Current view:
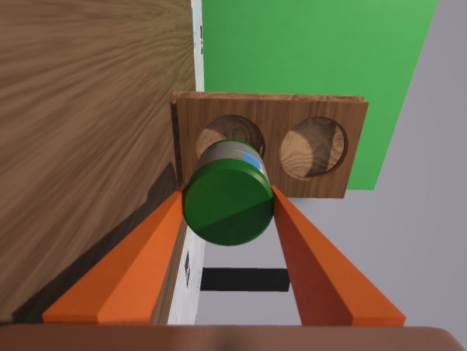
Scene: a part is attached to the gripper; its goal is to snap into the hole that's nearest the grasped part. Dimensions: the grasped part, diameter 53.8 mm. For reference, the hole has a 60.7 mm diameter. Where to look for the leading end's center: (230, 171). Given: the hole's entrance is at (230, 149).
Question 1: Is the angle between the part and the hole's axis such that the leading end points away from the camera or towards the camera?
away
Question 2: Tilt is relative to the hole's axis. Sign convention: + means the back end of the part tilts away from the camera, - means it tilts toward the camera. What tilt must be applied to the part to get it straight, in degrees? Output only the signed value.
+5
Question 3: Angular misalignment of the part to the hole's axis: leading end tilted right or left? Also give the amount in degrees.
right, 1°
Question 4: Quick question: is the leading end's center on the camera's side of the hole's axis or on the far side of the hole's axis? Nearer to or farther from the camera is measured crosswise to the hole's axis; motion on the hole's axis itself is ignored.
far side
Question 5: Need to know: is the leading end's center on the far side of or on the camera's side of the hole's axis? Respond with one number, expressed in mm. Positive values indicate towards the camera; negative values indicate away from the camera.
-4.3
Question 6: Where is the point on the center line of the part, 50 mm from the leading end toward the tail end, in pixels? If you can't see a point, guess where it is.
(228, 199)
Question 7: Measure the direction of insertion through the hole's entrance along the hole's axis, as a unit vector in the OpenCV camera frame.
[-0.01, -0.46, 0.89]
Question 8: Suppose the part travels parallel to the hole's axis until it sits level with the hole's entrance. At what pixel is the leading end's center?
(230, 153)
